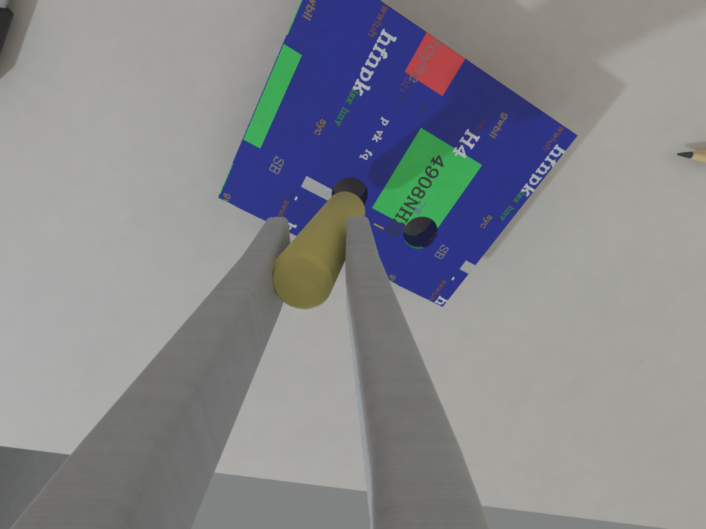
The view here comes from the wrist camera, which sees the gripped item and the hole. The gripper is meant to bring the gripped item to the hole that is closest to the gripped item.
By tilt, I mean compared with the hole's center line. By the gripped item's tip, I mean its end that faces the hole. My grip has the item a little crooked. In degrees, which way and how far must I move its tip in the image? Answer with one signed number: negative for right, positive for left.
10°
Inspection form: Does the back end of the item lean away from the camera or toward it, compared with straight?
The back end leans 6° toward the camera.
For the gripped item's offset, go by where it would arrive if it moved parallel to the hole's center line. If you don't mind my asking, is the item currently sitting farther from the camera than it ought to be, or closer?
farther
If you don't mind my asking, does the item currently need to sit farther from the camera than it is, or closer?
closer
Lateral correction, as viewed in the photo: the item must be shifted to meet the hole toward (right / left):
Right
